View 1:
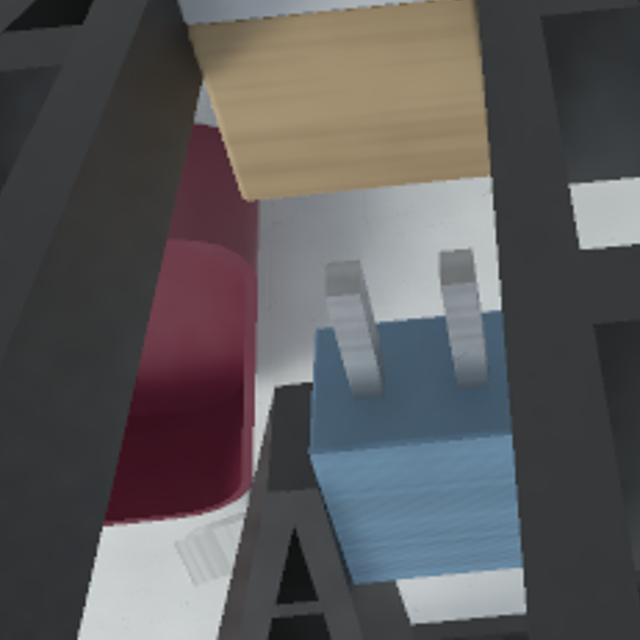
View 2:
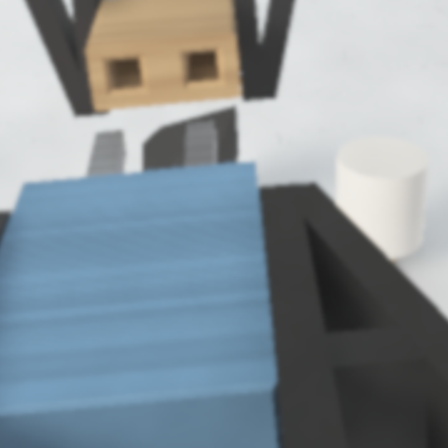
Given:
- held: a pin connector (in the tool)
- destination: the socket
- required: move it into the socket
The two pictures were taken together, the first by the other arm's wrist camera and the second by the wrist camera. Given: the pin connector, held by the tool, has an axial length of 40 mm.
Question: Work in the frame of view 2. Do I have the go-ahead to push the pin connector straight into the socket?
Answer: Yes. It's lined up and straight, so push it straight in.
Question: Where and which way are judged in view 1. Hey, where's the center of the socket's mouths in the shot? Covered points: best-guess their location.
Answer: (370, 132)
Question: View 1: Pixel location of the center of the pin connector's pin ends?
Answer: (399, 272)
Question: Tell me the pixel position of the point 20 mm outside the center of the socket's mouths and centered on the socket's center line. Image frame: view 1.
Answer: (405, 302)
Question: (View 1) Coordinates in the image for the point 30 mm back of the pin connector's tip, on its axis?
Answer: (440, 464)
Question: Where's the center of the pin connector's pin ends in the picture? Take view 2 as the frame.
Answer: (156, 138)
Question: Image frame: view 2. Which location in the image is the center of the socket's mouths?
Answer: (164, 72)
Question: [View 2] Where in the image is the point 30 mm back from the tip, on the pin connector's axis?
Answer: (132, 351)
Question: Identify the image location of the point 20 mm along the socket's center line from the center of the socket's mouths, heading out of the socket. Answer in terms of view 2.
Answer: (154, 158)
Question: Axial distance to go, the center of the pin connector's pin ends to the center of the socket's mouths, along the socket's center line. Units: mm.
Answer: 16.1 mm
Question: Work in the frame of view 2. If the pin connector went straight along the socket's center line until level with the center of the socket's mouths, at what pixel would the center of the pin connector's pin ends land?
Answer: (164, 72)
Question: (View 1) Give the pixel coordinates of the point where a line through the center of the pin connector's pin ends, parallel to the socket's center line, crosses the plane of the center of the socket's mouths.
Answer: (370, 132)
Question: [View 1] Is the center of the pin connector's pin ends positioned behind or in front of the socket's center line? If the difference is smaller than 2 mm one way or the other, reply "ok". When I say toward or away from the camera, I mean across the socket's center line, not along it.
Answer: ok
